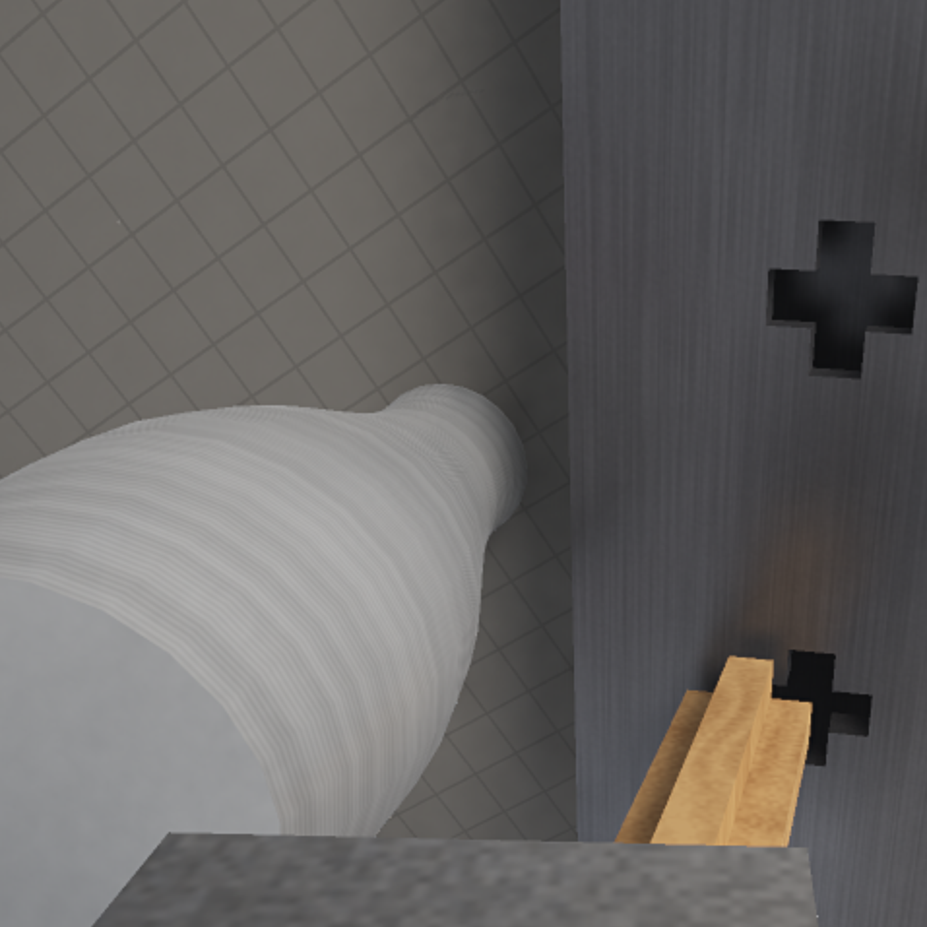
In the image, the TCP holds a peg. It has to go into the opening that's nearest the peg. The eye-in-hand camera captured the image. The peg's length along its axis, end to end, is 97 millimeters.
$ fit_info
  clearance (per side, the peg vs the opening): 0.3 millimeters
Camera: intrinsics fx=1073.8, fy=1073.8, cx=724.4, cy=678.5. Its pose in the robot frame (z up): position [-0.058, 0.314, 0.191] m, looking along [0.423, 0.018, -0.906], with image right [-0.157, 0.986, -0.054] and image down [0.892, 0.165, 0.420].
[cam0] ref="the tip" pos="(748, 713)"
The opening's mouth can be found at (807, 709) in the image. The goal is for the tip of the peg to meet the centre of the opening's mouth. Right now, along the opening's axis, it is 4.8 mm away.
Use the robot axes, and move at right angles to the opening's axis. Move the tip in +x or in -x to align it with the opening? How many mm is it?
-x, 1 mm
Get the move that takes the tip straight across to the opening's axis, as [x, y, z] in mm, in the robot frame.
[-0.5, 8.6, 0.9]
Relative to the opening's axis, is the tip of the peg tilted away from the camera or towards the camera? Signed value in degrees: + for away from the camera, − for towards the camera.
1
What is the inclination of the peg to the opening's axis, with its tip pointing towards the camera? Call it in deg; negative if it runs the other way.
-1
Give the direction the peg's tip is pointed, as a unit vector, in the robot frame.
[0.01, 0.11, -0.99]
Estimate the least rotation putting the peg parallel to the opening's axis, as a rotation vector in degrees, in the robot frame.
[0, 1, 0]
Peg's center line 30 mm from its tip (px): (716, 811)
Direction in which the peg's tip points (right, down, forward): [0.16, -0.39, 0.91]
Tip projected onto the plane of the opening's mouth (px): (753, 700)
